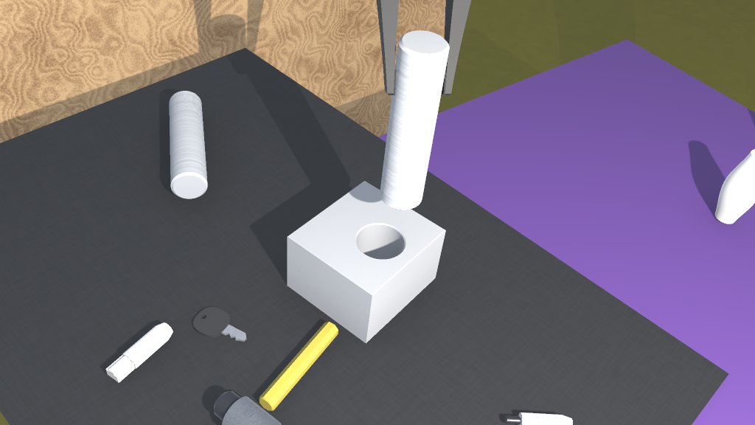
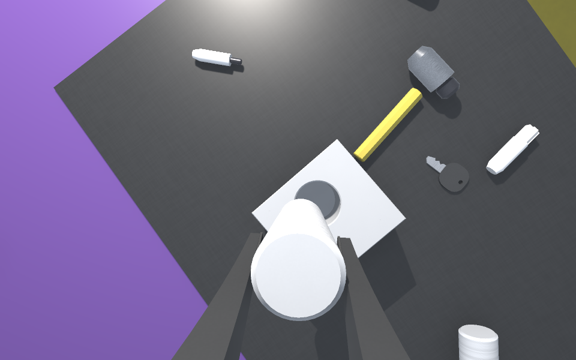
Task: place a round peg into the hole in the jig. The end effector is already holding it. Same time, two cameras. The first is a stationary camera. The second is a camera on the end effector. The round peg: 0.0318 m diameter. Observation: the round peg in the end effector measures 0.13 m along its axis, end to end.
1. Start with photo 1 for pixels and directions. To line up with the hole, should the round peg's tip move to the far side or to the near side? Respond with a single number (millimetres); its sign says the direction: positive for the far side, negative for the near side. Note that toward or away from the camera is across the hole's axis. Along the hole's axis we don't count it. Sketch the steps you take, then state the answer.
Tip at (400, 197), hole at (380, 240)
Gap along the axis ≈ 36.6 mm
Pushed straight in, it lands at (395, 231)
Its miss has a component of 10.9 px to the far side
Scale that way ≈ 0.91 px/mm
Offset = 10.9 / 0.91 = 12.0 mm
Answer: -12.0
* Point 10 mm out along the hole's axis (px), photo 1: (381, 231)
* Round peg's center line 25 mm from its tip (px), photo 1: (404, 171)
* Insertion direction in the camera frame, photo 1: [-0.09, 0.72, 0.68]
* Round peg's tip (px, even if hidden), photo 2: (300, 221)
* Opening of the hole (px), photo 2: (317, 204)
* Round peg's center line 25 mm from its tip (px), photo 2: (300, 226)
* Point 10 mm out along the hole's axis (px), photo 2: (318, 205)
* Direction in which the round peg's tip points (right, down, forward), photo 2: [0.06, -0.03, 1.00]
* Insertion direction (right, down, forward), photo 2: [0.06, -0.03, 1.00]
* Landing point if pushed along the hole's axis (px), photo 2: (301, 214)
